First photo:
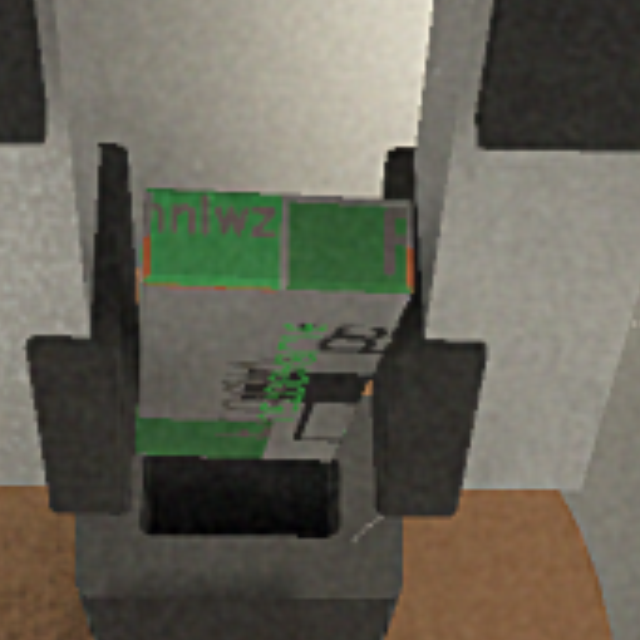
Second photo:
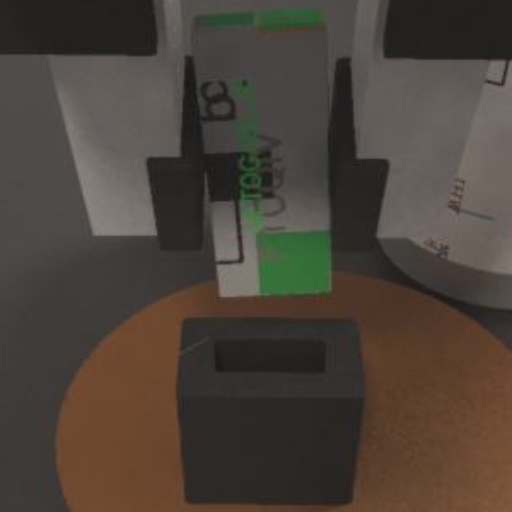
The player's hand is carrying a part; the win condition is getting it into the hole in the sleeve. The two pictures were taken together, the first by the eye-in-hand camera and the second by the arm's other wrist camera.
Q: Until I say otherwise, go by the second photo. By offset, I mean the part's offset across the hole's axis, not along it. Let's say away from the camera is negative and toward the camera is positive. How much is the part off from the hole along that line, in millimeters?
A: +1.0 mm

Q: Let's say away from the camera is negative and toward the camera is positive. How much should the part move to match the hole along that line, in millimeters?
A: -1.0 mm

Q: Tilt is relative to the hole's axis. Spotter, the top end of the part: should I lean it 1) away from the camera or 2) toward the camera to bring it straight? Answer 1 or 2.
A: 2

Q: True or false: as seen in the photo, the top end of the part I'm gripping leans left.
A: True

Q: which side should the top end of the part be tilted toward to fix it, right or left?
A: right
